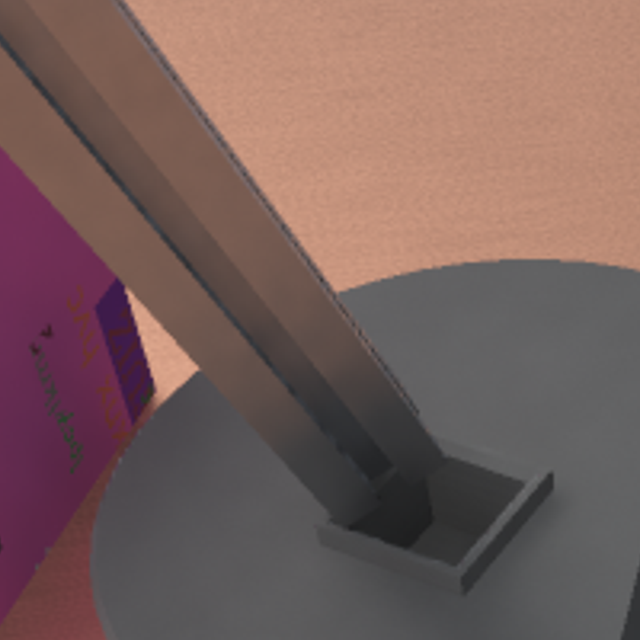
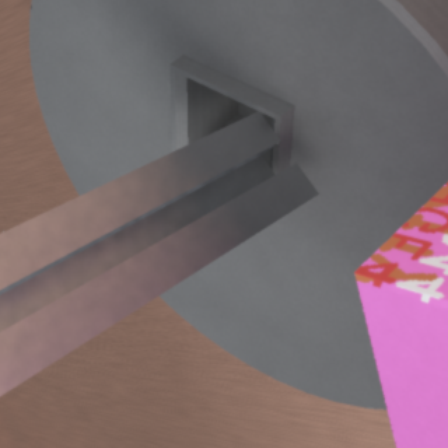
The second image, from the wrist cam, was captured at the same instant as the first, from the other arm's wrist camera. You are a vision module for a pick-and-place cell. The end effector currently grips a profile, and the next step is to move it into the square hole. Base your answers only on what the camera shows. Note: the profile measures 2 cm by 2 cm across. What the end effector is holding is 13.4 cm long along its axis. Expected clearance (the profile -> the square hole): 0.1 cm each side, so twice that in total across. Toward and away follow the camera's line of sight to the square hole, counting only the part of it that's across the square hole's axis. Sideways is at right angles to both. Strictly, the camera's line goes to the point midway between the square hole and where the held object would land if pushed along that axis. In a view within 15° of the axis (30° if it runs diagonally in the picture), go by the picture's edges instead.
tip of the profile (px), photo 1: (374, 455)
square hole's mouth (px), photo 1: (436, 496)
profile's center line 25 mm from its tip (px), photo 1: (307, 372)
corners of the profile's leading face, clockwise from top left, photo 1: (302, 448), (403, 385), (449, 462), (343, 529)
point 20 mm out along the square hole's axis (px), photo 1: (420, 404)
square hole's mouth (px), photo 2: (222, 140)
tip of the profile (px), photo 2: (253, 176)
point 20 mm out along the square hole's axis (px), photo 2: (160, 190)
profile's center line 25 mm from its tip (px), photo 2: (187, 213)
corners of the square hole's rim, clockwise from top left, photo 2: (181, 81), (266, 122), (263, 200), (182, 157)
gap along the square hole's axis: 4.7 mm
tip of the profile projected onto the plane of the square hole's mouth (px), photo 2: (267, 164)
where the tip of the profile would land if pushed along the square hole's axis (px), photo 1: (378, 475)
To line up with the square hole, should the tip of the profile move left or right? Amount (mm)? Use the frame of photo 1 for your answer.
8.7 mm right
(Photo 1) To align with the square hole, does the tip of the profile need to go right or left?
right
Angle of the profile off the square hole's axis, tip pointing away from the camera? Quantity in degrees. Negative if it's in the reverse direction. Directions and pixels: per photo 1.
12
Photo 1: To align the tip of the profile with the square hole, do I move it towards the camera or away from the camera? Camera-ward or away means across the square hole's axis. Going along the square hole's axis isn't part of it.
towards
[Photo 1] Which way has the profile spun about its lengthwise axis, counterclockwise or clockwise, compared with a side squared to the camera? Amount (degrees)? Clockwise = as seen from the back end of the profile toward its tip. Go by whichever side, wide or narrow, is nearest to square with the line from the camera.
7° clockwise
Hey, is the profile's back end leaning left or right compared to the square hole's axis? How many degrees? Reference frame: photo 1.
17° left
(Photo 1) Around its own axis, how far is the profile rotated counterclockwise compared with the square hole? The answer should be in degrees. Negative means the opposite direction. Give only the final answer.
-35
